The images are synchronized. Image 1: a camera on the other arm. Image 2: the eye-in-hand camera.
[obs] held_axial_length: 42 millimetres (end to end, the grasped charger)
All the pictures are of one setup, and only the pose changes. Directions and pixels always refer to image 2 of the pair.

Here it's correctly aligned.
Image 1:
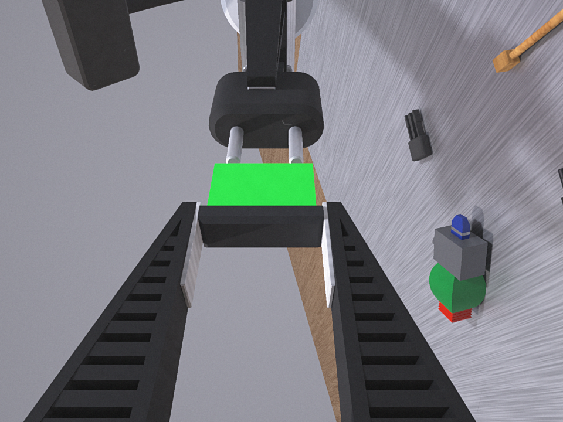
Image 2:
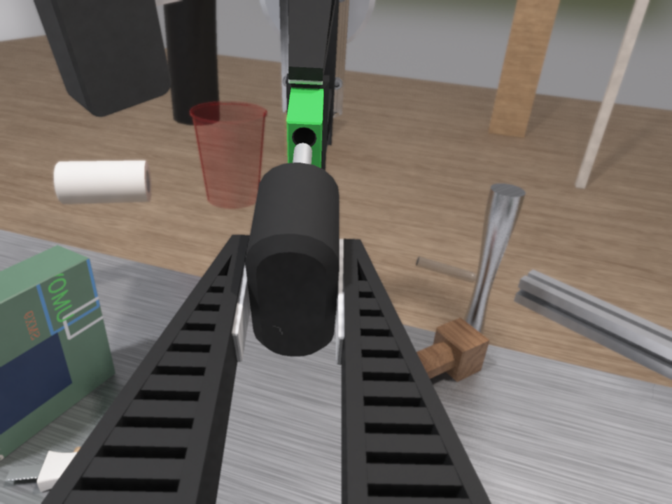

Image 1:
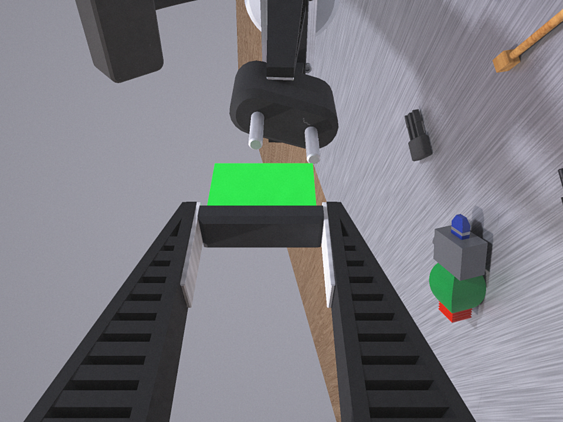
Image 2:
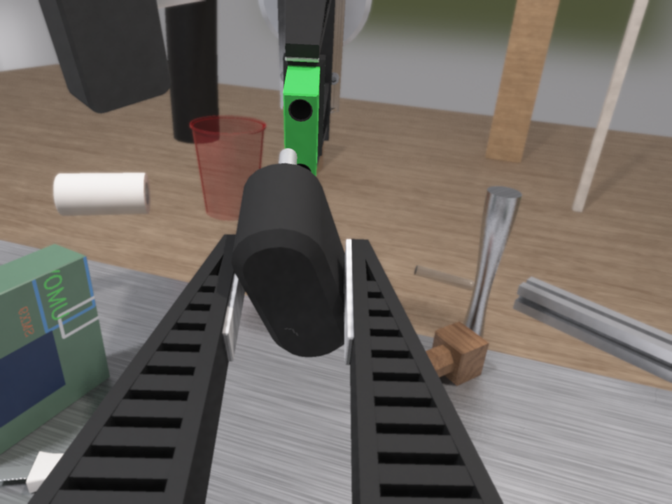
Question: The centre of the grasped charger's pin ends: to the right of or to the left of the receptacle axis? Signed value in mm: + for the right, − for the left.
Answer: 0.9

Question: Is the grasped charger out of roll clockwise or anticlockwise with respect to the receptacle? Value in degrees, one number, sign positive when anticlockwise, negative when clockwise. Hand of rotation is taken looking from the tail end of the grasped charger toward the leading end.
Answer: 17

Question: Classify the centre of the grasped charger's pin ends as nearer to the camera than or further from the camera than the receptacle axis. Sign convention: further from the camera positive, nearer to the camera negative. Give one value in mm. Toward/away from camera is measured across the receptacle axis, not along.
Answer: 6.1

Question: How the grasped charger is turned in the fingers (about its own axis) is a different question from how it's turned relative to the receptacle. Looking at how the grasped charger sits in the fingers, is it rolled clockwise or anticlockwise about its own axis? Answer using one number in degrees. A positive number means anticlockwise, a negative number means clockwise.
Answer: 17

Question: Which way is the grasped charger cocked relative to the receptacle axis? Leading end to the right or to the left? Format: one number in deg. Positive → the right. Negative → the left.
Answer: -2

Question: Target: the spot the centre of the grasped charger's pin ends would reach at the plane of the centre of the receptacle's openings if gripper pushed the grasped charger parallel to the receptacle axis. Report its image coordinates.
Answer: (301, 162)

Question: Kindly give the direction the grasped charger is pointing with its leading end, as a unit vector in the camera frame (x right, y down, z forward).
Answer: [-0.04, -0.68, 0.73]

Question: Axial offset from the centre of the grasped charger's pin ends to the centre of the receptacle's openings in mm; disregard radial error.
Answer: 10.8 mm

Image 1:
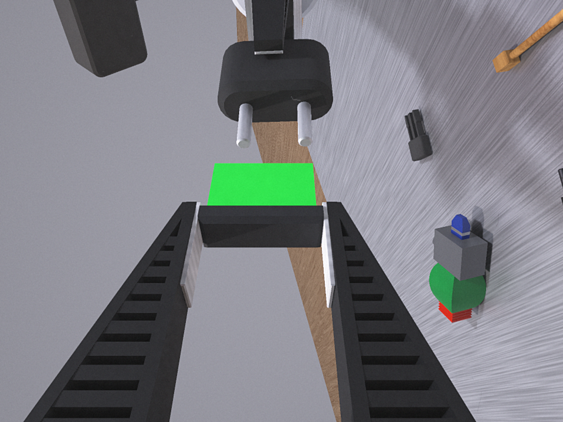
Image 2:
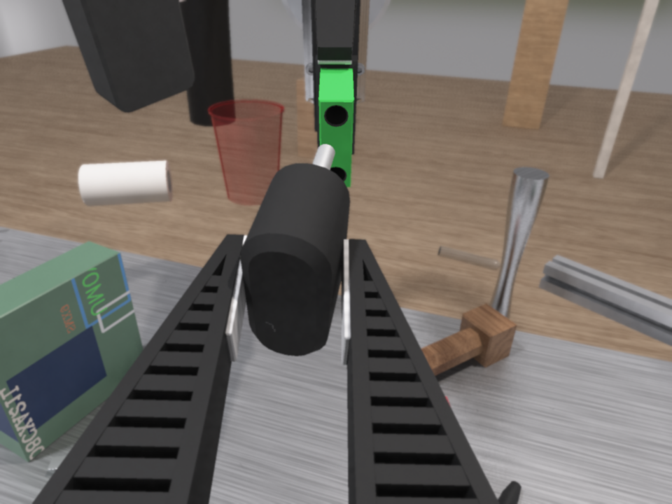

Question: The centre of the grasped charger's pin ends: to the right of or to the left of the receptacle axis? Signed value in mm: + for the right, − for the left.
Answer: -2.6

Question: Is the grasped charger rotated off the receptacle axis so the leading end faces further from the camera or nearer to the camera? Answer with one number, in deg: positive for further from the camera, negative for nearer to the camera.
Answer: 0

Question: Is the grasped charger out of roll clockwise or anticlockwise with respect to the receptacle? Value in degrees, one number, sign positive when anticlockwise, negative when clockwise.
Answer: -2

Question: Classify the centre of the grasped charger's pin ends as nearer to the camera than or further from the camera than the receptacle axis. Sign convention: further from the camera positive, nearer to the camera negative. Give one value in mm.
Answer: 2.9

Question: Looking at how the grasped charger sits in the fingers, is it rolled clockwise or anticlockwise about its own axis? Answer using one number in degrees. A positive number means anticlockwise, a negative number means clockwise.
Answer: 0

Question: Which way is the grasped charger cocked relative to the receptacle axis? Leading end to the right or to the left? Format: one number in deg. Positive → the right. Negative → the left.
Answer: 10

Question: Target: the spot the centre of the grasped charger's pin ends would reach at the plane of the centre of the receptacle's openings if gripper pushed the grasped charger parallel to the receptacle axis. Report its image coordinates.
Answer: (326, 156)

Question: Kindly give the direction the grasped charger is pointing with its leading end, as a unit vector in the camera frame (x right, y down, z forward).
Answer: [0.18, -0.71, 0.68]

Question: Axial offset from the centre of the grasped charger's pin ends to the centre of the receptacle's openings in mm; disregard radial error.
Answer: 11.2 mm

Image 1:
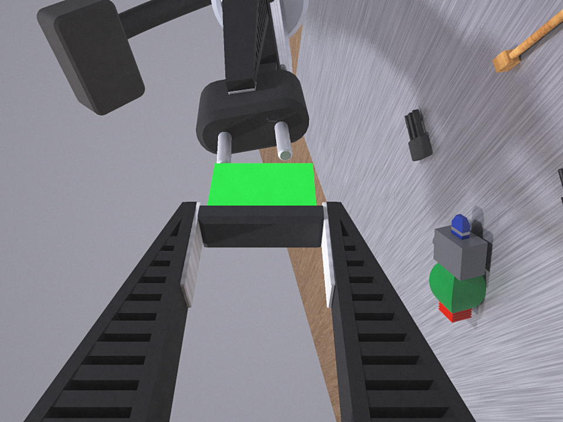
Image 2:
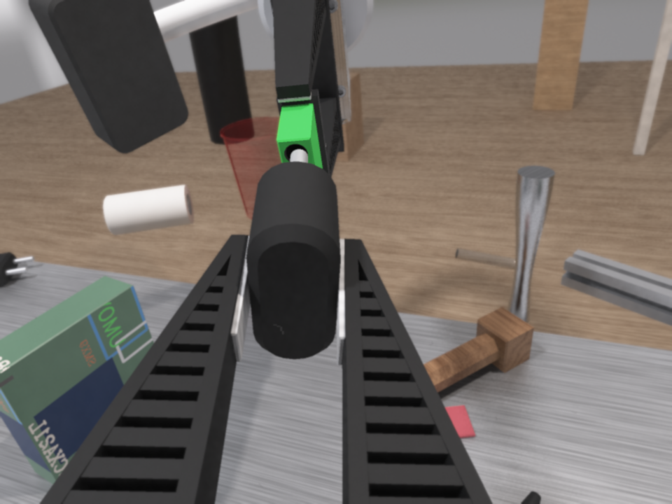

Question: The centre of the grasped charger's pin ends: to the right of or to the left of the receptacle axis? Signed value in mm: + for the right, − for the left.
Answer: -0.5

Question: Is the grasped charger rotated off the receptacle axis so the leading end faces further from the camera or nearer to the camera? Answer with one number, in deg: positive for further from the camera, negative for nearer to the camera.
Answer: 5

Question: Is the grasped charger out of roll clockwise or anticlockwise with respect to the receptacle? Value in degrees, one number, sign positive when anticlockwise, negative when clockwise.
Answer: -9

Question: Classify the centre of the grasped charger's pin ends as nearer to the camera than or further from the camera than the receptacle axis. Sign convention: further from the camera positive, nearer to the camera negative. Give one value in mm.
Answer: -3.1

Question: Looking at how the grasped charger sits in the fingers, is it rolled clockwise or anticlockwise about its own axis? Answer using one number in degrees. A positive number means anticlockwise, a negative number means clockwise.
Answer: 0

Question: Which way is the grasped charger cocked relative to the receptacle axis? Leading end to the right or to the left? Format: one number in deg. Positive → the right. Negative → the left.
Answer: -1

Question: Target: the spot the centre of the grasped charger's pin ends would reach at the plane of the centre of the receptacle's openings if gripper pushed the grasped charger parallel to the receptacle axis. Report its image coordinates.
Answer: (300, 173)

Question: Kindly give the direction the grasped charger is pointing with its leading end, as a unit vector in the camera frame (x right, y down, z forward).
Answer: [-0.03, -0.66, 0.75]

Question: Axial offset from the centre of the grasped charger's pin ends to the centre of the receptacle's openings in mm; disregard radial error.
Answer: 6.3 mm

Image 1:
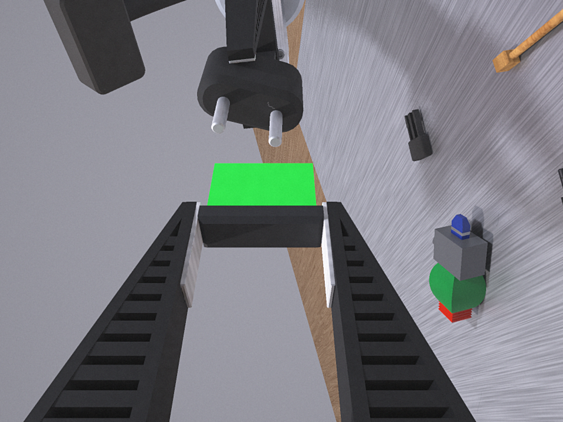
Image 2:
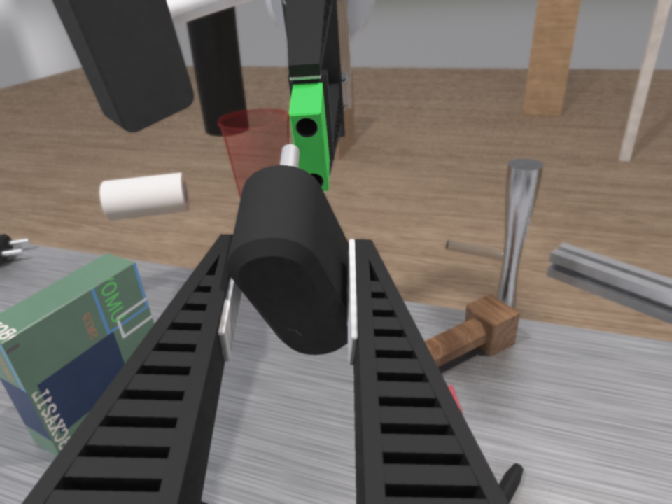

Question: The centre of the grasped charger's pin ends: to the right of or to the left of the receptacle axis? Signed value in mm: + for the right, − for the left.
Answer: -0.9

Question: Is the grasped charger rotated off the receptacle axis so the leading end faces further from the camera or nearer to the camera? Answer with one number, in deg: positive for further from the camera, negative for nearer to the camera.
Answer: -1

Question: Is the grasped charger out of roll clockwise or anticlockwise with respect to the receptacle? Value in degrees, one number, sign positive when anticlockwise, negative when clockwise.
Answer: 16

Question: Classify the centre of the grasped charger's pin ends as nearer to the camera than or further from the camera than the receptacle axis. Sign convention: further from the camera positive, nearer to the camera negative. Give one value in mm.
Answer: -6.1

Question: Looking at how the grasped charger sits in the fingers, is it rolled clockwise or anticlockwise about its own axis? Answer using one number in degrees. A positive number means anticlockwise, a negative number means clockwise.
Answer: 23

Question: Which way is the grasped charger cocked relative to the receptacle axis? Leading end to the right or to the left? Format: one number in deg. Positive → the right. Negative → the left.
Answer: 0

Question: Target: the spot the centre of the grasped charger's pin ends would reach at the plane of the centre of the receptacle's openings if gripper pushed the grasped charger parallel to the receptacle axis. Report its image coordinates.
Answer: (308, 137)

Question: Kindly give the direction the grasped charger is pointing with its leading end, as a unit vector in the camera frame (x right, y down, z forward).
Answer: [0.00, -0.73, 0.69]

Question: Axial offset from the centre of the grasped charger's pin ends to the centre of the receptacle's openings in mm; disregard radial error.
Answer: 19.5 mm
